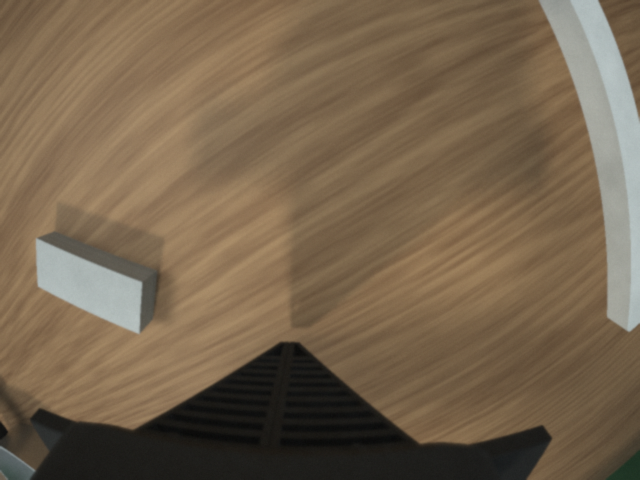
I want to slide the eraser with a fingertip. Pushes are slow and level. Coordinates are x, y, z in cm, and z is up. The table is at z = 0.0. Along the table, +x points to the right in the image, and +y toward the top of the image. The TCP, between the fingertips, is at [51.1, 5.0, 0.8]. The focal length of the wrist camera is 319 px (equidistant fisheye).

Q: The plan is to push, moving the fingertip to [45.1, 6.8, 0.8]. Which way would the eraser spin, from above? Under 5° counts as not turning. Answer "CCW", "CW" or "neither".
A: neither

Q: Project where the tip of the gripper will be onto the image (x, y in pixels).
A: [139, 301]
